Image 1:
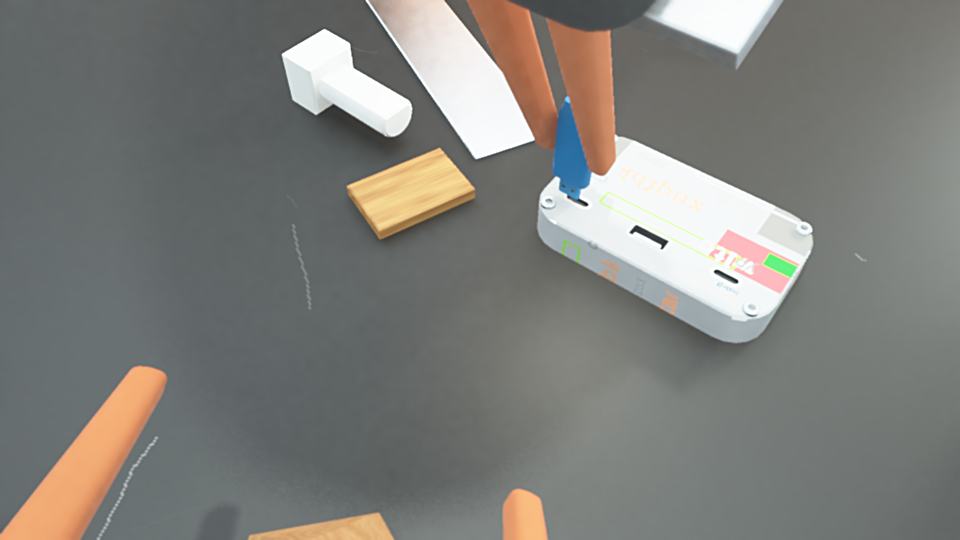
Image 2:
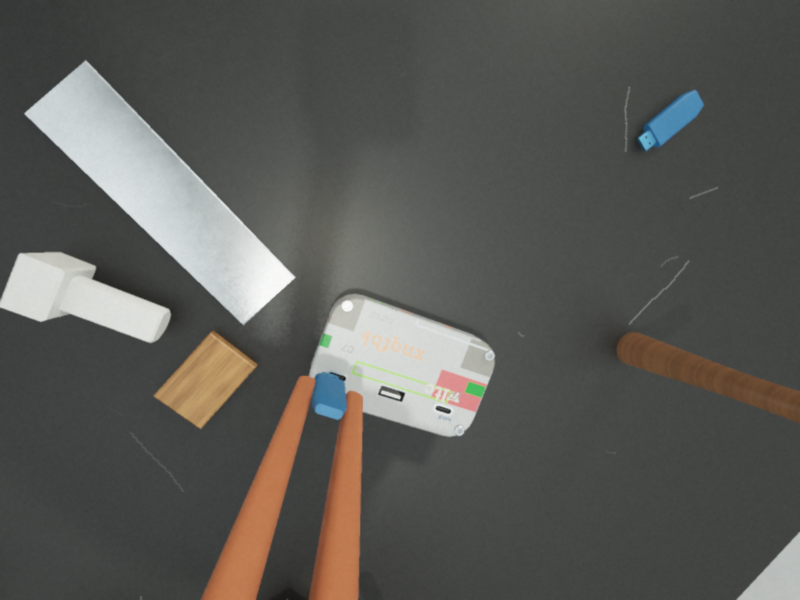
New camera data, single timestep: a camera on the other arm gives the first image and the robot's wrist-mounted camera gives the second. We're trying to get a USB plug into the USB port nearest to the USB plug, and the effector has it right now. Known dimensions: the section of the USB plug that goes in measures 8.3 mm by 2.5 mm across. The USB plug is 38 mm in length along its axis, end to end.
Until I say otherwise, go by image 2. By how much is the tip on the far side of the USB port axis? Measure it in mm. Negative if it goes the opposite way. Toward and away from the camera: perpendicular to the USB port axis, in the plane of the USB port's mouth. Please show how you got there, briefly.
Image 2: tip at [329, 376], USB port at [337, 376]
Image 1: tip at [569, 193], USB port at [577, 200]
Let g be the gap along the axis, d the offset away from image 2's camera, and s the offset to the right in image 2
s ≈ -3.3 mm
In image 2 it looks -0.4 mm out along the axis: 0.32 g + 0.95 d + 0.03 s = -0.4
In image 1 it looks 2.0 mm out along the axis: 0.7 g - 0.71 d - 0.09 s = 2.0
Solving: g = 1.6 mm, d = -0.8 mm
Answer: -0.8
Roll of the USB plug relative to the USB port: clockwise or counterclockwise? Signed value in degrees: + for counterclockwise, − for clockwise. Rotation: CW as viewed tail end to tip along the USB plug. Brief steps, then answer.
Across its tip, its midline runs from [321, 373] to [338, 379]
Matched to the USB port, that would run from [321, 373] to [338, 378]
So it's rolled about 1° clockwise
Answer: -1
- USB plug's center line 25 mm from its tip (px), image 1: [576, 137]
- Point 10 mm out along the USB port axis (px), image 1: [580, 179]
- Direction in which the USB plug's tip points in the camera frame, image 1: [0.00, 0.62, 0.78]
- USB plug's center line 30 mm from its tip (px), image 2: [329, 402]
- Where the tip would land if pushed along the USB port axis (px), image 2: [329, 375]
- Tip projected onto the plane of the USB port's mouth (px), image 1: [568, 196]
